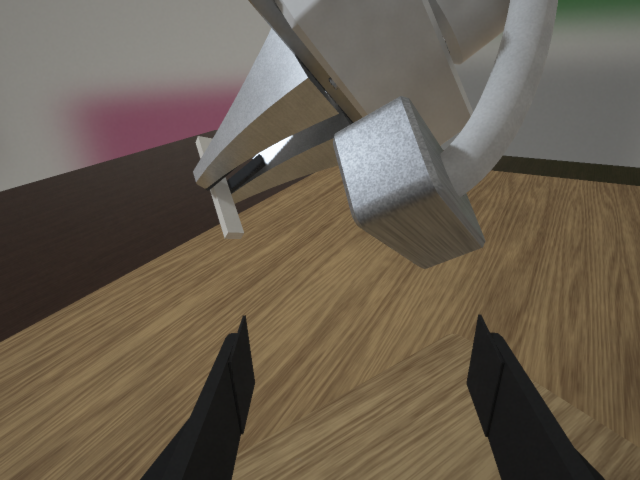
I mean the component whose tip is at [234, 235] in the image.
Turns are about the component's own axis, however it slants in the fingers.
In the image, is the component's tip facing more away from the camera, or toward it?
Toward

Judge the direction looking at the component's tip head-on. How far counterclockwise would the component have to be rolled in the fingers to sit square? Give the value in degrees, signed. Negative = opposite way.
-26

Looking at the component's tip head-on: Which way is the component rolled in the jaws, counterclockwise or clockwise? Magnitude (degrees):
Counterclockwise, 26°
